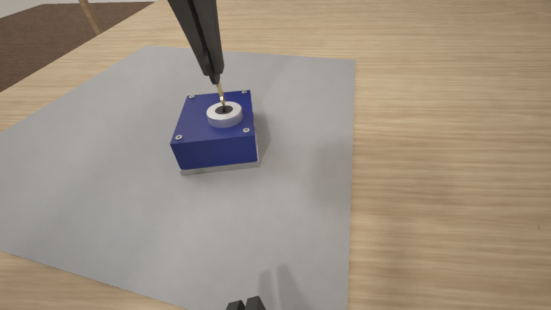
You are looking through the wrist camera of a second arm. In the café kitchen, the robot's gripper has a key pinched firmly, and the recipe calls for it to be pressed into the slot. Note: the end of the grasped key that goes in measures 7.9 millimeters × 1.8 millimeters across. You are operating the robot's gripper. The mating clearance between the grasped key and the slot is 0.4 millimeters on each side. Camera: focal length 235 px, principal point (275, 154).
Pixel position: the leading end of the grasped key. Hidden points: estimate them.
(224, 104)
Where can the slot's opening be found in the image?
(224, 109)
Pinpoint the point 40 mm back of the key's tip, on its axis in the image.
(208, 51)
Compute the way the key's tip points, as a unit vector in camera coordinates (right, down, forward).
[0.12, 0.75, 0.66]
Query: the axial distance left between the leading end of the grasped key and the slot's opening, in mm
1 mm
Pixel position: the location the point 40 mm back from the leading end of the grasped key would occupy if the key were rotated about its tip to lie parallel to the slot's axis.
(213, 50)
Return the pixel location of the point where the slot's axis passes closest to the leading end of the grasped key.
(223, 108)
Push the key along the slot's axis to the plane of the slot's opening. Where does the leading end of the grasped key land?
(224, 106)
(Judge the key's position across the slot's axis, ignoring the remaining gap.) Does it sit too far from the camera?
Yes.
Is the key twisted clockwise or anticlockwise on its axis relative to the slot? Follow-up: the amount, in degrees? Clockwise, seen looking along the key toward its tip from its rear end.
Unclear from this view: somewhere between 31° clockwise and 14° anticlockwise. A closer look or another angle would help.
